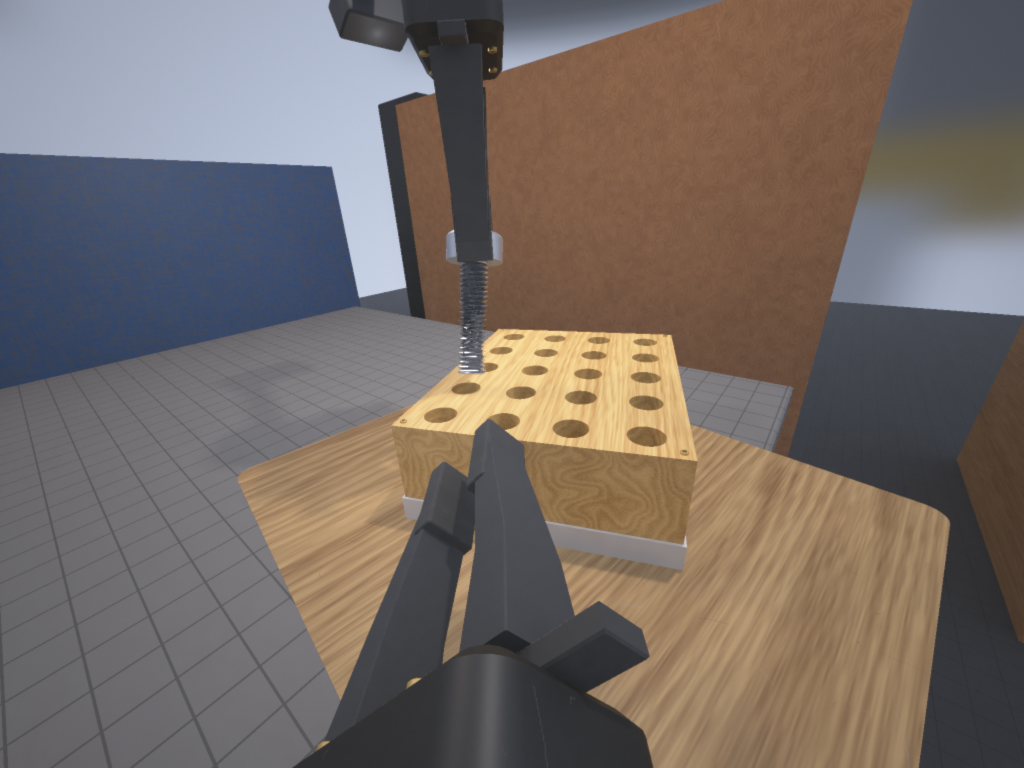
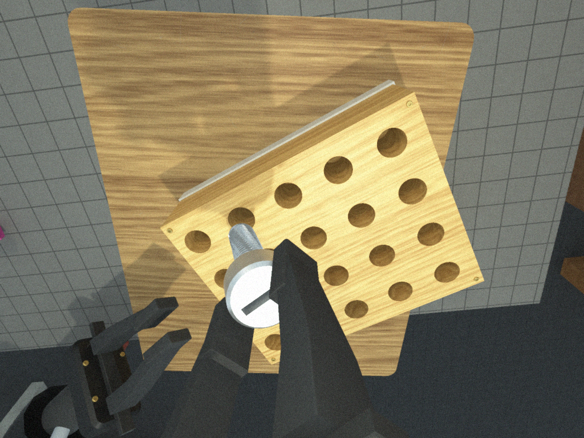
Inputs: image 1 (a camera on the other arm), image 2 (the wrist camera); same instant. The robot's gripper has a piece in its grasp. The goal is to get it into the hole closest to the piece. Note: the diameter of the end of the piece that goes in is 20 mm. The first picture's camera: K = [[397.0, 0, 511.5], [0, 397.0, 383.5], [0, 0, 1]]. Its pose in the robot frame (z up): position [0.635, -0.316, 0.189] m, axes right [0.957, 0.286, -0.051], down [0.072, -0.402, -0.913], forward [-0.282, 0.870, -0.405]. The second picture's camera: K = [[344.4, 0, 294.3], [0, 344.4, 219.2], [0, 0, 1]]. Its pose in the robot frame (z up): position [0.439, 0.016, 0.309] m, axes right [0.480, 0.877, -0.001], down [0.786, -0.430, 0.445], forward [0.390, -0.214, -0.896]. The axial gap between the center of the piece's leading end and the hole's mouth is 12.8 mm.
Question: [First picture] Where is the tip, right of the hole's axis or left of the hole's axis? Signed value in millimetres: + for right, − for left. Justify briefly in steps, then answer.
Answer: Tip at [471, 373], hole at [465, 388]
Gap along the axis ≈ 12.8 mm
Pushed straight in, it lands at [473, 389]
Its miss has a component of 7.0 px right
Scale that way ≈ 1.4 px/mm
Offset = 7.0 / 1.4 = 5.0 mm
So: +5.0
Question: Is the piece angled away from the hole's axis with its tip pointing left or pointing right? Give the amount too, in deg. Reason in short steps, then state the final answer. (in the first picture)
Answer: Tip at [471, 373]
50 mm back along its center line: [473, 300]
If it were straight, that would be at [464, 302]
The difference has a component of 9.5 px right
At about 1.5 px/mm, that's 9.5 / 1.5 = 6.3 mm
Its back end leans asin(6.3 / 50) = 7° that way, so its tip points left
So: 7° left
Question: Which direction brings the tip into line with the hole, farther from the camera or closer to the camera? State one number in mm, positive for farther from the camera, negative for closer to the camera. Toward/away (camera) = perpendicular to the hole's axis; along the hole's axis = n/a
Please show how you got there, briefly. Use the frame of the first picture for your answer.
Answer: The first picture: tip at [471, 373], hole at [465, 388]
The second picture: tip at [241, 235], hole at [241, 219]
Let g be the gap along the axis, d the offset away from the first picture's camera, and s the offset to the right in the first picture
s ≈ 5.0 mm
In the first picture it looks 9.9 mm out along the axis: 0.91 g + 0.41 d = 9.9
In the second picture it looks 11.1 mm out along the axis: 0.47 g - 0.84 d + 0.26 s = 11.1
Solving: g = 12.9 mm, d = -4.5 mm
So: +4.5
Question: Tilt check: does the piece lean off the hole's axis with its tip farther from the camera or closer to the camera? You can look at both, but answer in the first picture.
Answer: closer
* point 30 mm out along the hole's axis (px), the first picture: [461, 348]
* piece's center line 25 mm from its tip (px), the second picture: [246, 247]
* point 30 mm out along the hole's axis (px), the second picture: [235, 238]
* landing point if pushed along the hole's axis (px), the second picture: [243, 227]
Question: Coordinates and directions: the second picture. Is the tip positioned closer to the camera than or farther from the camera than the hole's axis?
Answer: farther
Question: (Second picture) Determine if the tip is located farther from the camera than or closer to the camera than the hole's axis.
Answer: farther
